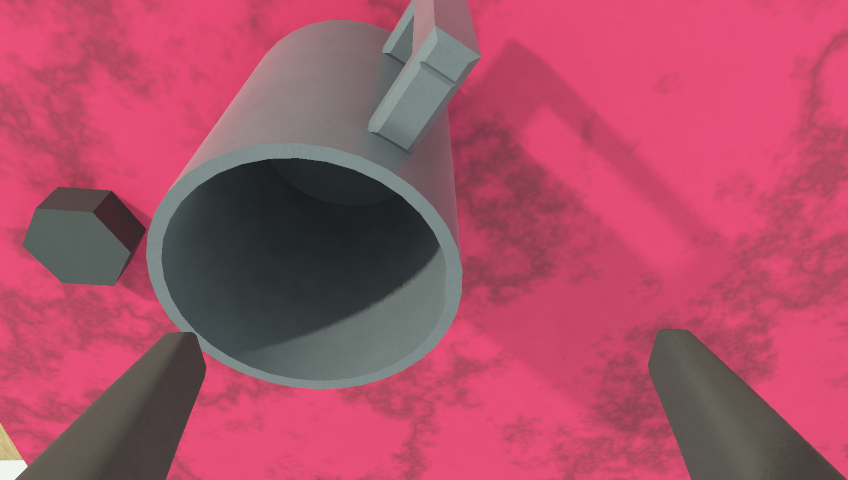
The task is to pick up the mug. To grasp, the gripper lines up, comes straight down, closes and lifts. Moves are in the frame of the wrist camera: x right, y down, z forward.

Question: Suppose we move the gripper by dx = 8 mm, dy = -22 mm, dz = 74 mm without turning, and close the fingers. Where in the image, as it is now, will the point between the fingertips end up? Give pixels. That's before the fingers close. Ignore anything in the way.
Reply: [455, 223]

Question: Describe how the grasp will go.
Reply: It's held firmly, and lifts cleanly.

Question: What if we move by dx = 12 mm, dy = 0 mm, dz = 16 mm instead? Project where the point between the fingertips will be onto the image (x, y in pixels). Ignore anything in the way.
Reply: [490, 333]

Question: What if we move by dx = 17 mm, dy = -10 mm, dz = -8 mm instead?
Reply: [543, 292]
